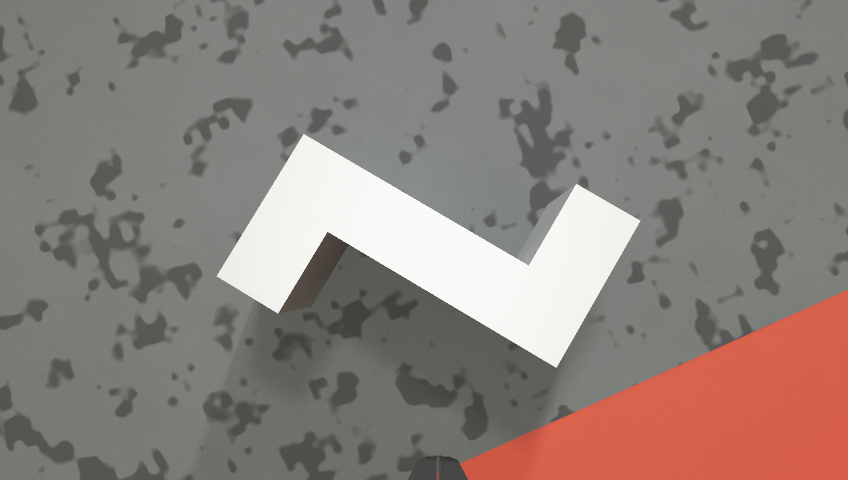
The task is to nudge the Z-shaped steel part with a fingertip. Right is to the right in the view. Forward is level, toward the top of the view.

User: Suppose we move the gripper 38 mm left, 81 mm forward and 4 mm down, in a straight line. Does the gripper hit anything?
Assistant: Yes.

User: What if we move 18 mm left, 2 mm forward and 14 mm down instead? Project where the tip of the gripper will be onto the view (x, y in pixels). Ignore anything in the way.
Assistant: (368, 436)

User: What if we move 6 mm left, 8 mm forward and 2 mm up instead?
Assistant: (412, 428)
